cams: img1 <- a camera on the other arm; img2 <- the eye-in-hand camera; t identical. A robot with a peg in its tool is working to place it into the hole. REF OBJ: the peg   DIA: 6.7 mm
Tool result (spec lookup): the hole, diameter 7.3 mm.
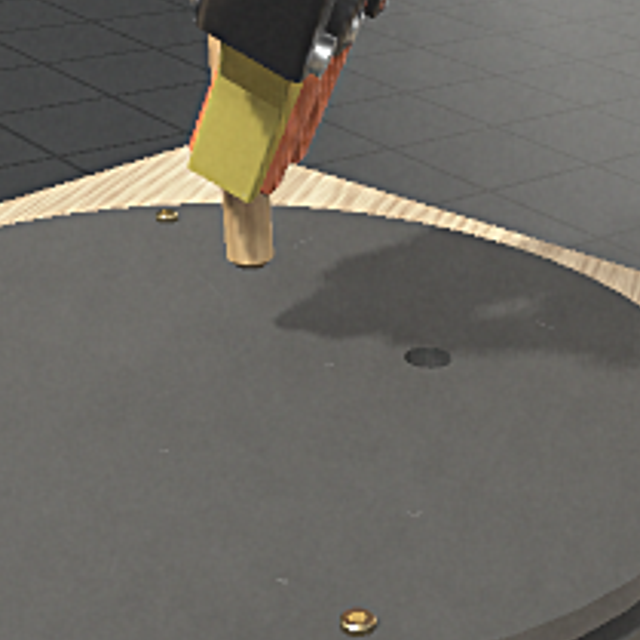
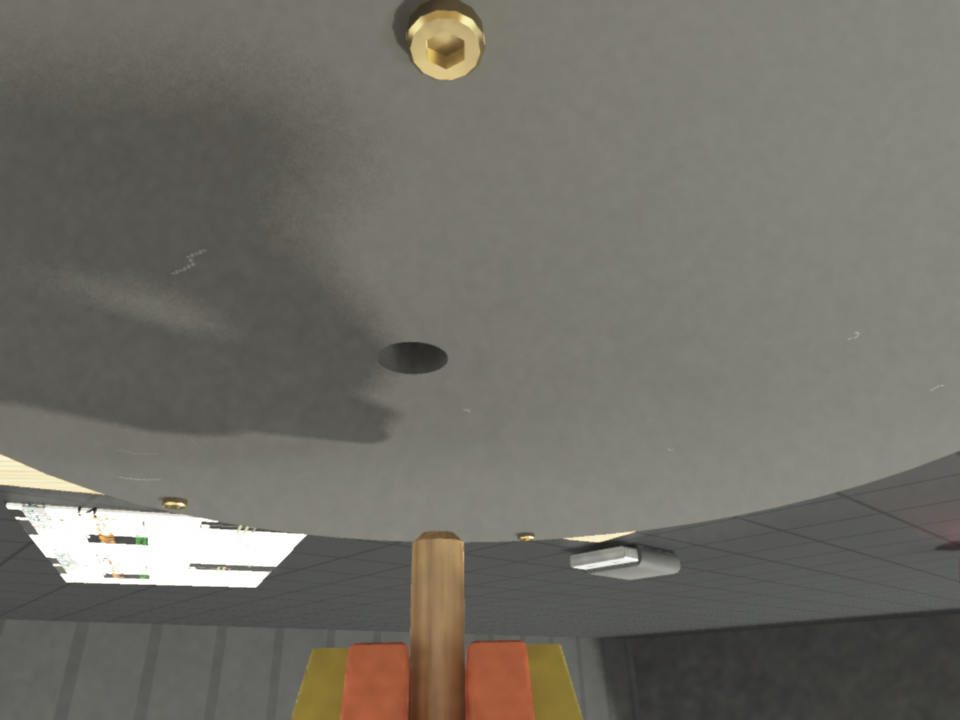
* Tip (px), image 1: (251, 263)
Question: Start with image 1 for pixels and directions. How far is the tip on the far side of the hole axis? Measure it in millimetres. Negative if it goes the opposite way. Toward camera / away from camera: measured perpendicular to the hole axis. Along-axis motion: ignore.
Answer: 3
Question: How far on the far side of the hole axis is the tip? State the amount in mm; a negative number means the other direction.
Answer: 3
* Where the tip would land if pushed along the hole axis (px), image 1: (254, 344)
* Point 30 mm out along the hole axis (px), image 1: (438, 150)
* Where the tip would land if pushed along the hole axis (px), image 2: (438, 444)
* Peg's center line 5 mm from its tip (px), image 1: (248, 229)
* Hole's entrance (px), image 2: (412, 358)
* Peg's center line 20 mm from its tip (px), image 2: (437, 707)
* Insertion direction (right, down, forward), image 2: [-0.03, -0.89, 0.45]
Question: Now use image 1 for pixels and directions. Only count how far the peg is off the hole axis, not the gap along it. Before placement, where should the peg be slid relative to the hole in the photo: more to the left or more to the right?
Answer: It should be slid more to the right.
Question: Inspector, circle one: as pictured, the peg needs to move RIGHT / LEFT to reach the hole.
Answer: Right
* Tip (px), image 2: (438, 533)
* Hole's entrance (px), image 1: (428, 357)
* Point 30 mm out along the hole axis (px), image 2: (405, 688)
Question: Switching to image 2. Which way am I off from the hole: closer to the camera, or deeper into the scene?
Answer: Deeper into the scene.
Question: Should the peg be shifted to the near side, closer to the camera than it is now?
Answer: Yes
